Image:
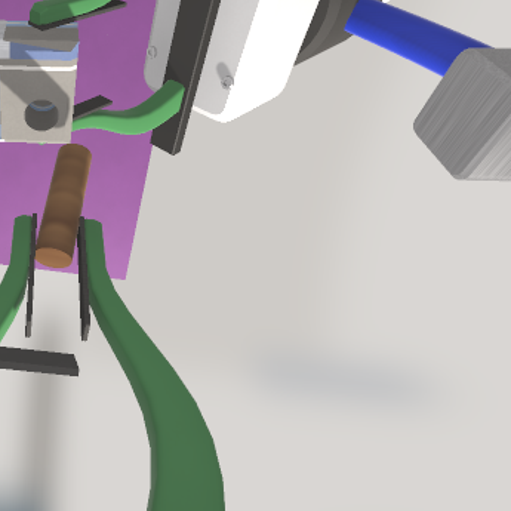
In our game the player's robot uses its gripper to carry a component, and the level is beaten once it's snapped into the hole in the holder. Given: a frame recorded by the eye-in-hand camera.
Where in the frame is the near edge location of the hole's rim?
[41, 99]
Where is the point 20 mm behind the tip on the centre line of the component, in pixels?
[62, 210]
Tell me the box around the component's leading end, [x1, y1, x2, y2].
[58, 143, 91, 166]
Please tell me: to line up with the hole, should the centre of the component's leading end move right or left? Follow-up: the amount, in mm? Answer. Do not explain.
9.8 mm left
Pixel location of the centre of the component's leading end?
[74, 155]
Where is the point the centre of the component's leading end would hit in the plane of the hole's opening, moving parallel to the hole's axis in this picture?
[74, 138]
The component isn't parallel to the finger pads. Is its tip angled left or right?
right
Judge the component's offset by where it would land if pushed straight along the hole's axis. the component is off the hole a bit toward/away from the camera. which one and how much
away, 8.0 mm
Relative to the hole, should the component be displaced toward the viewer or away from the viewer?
Toward the viewer
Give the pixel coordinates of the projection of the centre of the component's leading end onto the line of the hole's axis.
[40, 131]
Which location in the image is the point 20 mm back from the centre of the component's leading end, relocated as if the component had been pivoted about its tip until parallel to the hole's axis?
[76, 198]
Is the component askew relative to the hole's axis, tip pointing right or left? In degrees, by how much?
10° right
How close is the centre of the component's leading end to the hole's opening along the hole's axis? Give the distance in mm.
9.0 mm
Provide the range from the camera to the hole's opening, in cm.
14.4 cm
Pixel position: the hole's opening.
[41, 115]
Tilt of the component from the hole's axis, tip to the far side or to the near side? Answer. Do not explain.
near side
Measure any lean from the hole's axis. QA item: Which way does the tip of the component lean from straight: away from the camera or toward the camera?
The tip leans 15° toward the camera.
